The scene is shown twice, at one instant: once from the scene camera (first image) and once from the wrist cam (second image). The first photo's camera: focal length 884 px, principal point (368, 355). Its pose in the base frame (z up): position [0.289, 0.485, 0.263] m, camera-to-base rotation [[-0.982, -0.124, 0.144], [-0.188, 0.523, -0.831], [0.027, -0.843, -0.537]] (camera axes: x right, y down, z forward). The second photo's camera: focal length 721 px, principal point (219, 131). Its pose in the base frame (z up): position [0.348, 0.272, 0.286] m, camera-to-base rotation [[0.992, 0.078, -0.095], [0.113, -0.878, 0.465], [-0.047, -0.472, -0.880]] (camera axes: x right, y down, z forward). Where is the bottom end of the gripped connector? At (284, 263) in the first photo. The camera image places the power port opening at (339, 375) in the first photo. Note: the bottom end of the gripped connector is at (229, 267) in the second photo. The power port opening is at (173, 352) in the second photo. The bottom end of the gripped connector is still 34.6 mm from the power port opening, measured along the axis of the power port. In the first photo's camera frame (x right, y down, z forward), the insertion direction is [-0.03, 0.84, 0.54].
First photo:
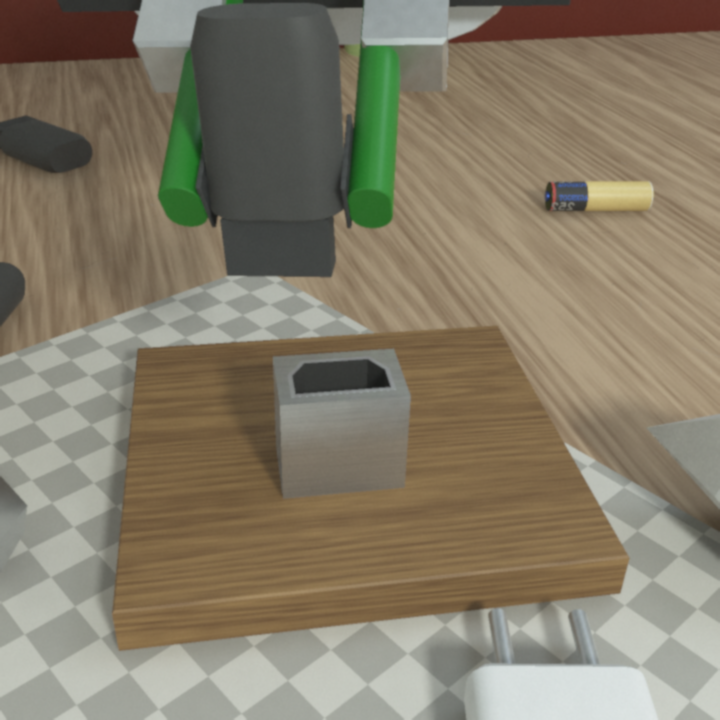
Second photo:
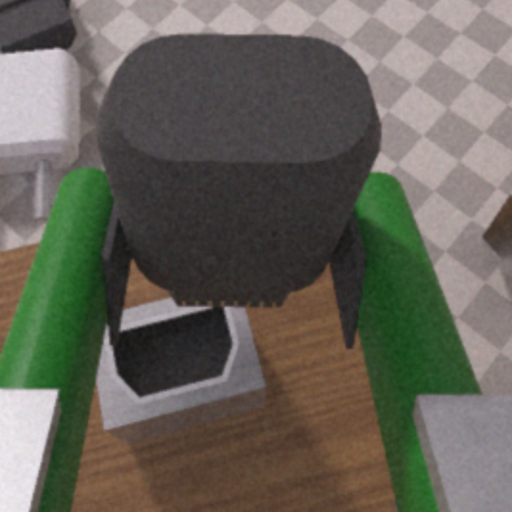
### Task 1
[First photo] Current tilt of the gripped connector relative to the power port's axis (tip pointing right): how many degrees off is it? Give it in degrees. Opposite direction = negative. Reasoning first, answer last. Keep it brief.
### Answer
Tip at (284, 263)
50 mm back along its center line: (264, 39)
If it were straight, that would be at (278, 39)
The difference has a component of 13.9 px left
At about 5.01 px/mm, that's 13.9 / 5.01 = 2.8 mm
Its upper end leans asin(2.8 / 50) = 3° that way, so its tip points right
So: 3
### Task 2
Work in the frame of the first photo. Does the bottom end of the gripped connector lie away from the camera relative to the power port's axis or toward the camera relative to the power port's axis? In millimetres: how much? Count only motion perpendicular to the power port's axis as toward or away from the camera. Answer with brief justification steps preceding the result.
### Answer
The first photo: tip at (284, 263), power port at (339, 375)
The second photo: tip at (229, 267), power port at (173, 352)
Let g be the gap along the axis, d the offset away from the first photo's camera, and s the offset to the right in the first photo
s ≈ -13.3 mm
In the first photo it looks 25.6 mm out along the axis: 0.83 g + 0.56 d + 0.02 s = 25.6
In the second photo it looks 7.6 mm out along the axis: 0.22 g - 0.91 d + 0.35 s = 7.6
Solving: g = 34.6 mm, d = -5.1 mm
So: toward, 5.1 mm
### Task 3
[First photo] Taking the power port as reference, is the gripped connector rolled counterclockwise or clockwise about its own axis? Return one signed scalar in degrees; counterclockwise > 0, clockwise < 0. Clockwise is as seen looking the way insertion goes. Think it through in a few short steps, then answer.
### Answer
Across its tip, its midline runs from (233, 263) to (335, 264)
Matched to the power port, that would run from (232, 269) to (335, 258)
So it's rolled about 14° clockwise
So: -14
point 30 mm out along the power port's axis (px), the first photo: (341, 271)
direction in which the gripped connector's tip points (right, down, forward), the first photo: [0.03, 0.85, 0.53]
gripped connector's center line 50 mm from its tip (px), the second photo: (239, 122)
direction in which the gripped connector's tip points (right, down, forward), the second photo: [-0.01, 0.47, 0.88]
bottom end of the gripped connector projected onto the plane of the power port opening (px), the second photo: (234, 318)
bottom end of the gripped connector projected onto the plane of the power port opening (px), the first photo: (287, 387)
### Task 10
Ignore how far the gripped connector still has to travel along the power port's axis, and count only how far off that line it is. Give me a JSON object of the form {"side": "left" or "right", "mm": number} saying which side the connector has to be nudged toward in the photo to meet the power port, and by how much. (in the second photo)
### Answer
{"side": "left", "mm": 12.6}
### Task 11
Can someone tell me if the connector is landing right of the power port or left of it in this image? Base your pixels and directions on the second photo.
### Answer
It's landing right of it.
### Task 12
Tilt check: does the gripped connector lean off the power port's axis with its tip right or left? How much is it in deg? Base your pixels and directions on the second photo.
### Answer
left, 3 degrees
